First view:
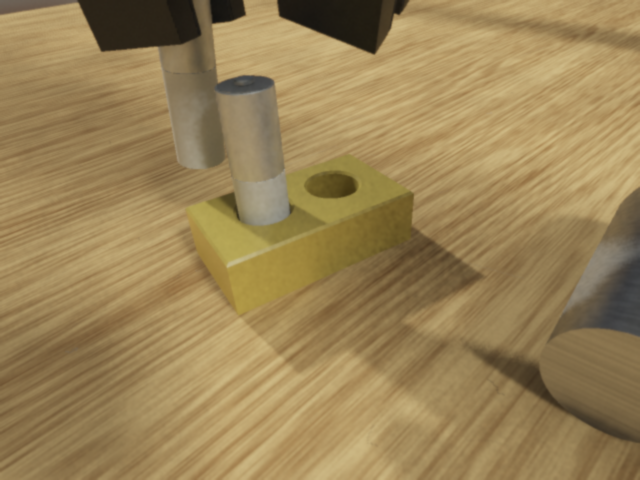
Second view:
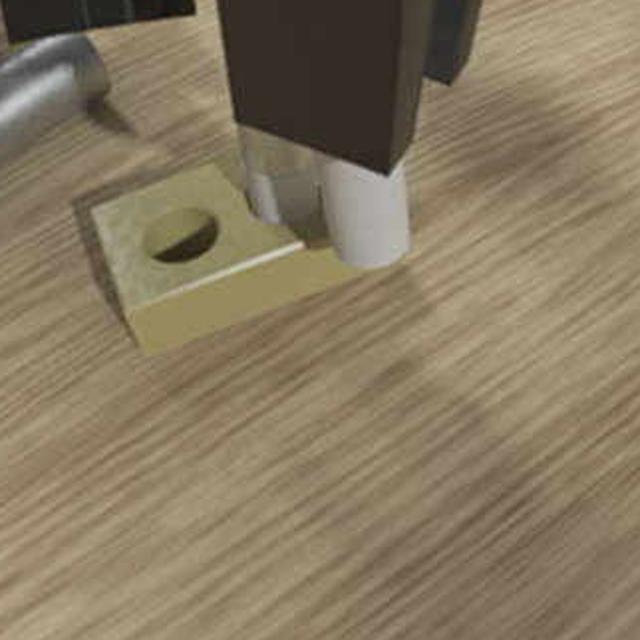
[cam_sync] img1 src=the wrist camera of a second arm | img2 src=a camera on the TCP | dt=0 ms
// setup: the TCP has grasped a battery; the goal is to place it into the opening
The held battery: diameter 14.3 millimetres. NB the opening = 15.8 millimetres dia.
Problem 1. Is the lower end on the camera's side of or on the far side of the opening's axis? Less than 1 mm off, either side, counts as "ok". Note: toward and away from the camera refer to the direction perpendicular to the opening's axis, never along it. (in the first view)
far side
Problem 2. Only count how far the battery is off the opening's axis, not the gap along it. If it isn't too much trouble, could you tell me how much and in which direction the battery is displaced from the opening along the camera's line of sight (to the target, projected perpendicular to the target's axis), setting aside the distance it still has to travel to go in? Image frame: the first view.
12.4 mm away from the camera
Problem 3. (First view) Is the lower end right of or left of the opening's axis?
left
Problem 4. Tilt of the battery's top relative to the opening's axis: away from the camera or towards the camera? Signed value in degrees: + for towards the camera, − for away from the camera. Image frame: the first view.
2
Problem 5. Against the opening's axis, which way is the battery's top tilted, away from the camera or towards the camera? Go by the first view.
towards
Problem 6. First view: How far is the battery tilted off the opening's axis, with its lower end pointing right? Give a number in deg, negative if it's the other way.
-5
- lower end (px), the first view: (201, 158)
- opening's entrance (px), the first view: (332, 183)
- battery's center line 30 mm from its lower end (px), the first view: (187, 55)
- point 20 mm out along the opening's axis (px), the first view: (329, 119)
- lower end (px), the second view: (370, 241)
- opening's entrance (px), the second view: (180, 232)
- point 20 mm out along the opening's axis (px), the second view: (158, 162)
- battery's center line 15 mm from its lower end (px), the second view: (361, 181)
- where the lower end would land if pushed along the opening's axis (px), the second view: (370, 266)
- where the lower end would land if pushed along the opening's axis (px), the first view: (207, 180)
